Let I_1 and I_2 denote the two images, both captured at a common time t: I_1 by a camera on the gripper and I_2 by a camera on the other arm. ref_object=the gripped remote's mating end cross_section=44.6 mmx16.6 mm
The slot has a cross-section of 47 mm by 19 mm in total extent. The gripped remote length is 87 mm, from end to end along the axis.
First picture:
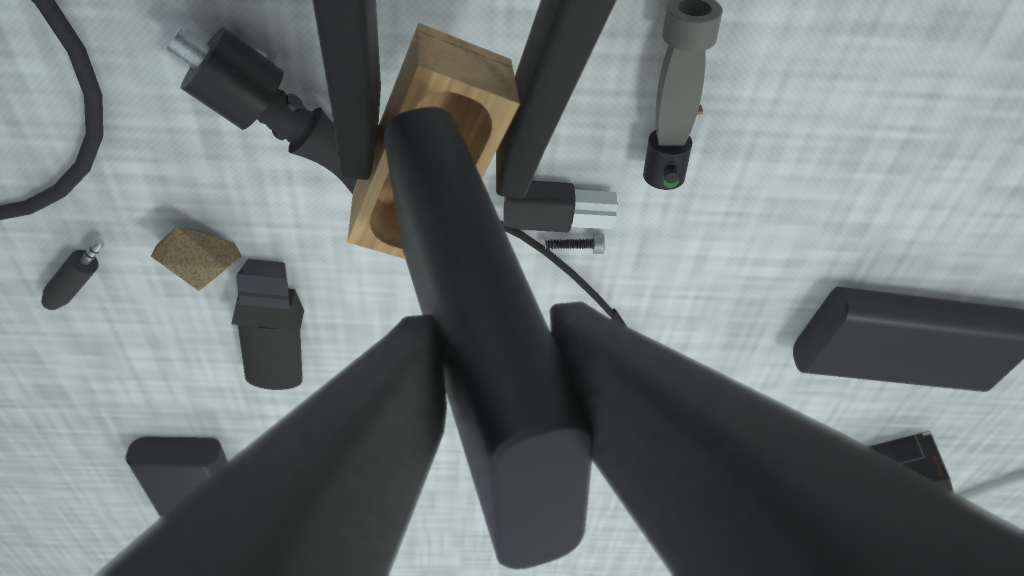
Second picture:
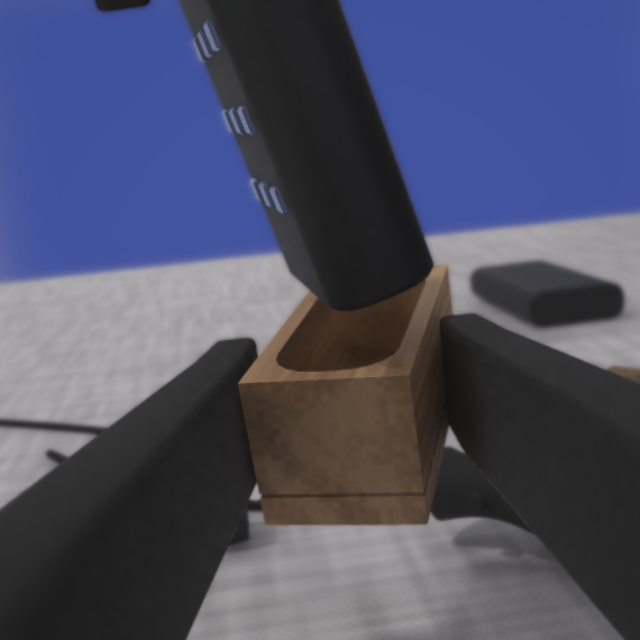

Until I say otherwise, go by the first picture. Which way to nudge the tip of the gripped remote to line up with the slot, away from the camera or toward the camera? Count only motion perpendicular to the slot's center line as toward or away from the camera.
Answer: away
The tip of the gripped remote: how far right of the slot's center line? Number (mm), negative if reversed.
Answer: -0.4
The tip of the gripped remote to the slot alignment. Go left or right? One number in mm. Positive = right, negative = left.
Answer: 0.4
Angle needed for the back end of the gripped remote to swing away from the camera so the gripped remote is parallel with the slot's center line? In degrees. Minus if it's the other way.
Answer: -4
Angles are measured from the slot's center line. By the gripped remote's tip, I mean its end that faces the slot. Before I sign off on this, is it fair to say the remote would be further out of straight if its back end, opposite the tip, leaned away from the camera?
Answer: Yes
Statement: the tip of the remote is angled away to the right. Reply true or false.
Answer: false
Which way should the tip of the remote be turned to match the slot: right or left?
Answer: Right
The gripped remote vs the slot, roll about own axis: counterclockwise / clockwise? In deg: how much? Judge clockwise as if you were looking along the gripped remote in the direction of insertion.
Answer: counterclockwise, 27 degrees
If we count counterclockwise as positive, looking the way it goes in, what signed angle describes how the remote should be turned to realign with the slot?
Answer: -27°
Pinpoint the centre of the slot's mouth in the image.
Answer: (428, 177)
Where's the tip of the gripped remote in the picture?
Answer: (427, 186)
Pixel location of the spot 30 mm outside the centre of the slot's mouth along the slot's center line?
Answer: (429, 253)
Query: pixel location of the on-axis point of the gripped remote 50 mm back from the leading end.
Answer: (483, 342)
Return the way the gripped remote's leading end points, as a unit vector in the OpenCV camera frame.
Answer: [-0.29, -0.69, 0.67]
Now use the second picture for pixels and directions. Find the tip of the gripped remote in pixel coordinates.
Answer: (356, 273)
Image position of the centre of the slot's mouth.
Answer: (357, 315)
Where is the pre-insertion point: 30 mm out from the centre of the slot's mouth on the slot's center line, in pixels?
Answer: (331, 134)
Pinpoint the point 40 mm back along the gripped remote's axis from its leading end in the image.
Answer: (261, 29)
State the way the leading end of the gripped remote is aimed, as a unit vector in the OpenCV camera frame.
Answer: [0.36, 0.89, 0.28]
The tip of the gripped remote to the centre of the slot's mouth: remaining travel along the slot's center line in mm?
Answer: 7.9 mm
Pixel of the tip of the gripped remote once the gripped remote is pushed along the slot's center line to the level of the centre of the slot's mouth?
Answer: (362, 319)
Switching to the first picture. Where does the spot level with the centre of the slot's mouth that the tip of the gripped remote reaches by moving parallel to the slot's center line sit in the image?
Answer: (426, 168)
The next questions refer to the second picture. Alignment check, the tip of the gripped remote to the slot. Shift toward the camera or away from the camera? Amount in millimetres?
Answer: away, 2.4 mm
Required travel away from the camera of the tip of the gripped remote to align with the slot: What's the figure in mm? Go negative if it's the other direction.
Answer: 2.4
